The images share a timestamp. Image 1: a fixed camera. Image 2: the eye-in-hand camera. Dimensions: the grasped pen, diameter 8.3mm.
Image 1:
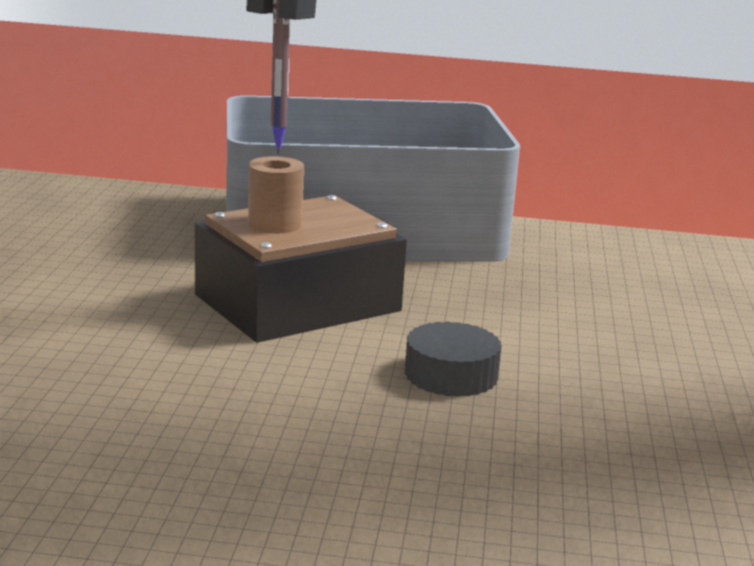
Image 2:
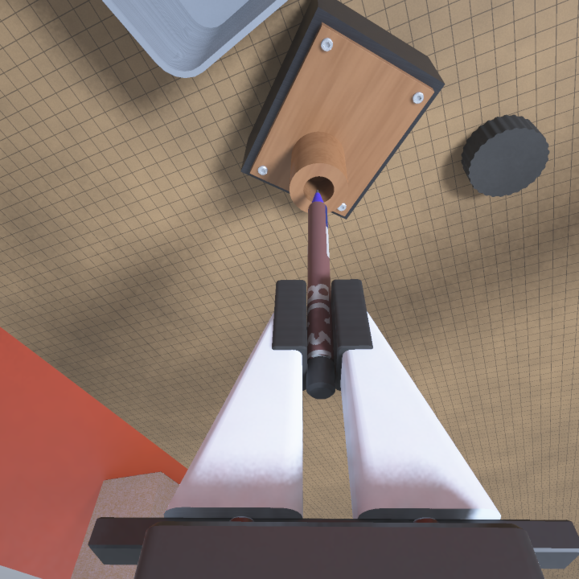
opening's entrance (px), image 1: (276, 164)
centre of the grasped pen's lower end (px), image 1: (278, 154)
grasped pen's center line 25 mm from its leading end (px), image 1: (279, 106)
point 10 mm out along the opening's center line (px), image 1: (277, 145)
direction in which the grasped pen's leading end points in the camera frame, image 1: [-0.05, 0.93, 0.38]
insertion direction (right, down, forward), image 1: [-0.06, 0.92, 0.38]
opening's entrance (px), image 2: (318, 190)
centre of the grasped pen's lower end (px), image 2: (317, 190)
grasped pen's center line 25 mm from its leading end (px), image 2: (317, 222)
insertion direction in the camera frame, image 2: [0.03, -0.70, 0.71]
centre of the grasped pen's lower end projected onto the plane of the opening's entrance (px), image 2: (317, 185)
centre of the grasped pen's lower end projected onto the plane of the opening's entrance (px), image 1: (278, 163)
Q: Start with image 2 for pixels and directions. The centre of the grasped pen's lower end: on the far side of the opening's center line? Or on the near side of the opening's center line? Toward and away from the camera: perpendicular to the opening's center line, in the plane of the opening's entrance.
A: near side
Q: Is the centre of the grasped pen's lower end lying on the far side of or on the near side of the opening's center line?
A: near side
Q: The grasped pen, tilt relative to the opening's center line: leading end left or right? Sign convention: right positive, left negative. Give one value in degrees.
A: 0
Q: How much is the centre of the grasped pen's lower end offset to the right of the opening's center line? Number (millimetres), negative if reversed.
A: -0.7
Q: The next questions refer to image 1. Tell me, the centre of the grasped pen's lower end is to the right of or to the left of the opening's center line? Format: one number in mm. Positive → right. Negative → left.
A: 0.7
